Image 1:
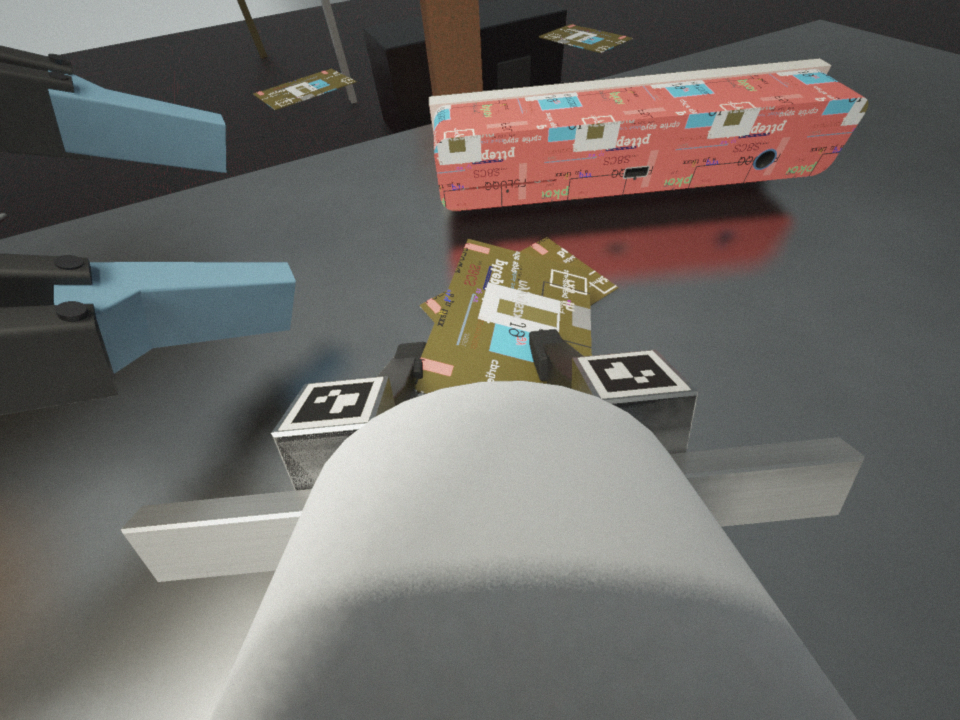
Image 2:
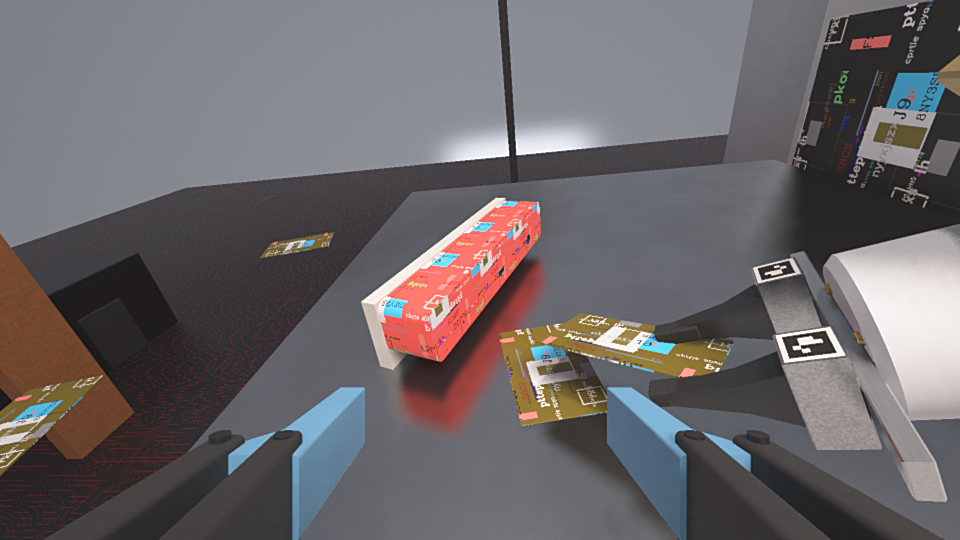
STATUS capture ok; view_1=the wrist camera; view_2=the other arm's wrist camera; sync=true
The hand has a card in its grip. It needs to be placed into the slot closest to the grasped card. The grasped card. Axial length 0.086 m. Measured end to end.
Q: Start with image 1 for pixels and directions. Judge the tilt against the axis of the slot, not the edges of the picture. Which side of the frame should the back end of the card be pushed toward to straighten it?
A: Right
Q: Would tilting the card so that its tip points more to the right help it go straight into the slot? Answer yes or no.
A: no
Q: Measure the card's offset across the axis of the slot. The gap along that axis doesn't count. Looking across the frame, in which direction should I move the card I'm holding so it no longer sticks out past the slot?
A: To the left.
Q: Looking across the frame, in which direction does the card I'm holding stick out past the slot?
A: To the right.
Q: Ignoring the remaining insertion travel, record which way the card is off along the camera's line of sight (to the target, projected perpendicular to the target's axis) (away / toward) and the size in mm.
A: Toward, 6 mm
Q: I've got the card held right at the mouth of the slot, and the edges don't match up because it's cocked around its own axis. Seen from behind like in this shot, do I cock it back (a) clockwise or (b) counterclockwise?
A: b
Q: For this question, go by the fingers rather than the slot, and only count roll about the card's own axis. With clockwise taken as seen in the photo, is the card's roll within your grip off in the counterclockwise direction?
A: No
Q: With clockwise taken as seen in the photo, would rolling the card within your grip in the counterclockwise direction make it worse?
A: No
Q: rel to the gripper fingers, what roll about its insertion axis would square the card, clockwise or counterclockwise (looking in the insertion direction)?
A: counterclockwise
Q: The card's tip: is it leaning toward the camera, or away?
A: away
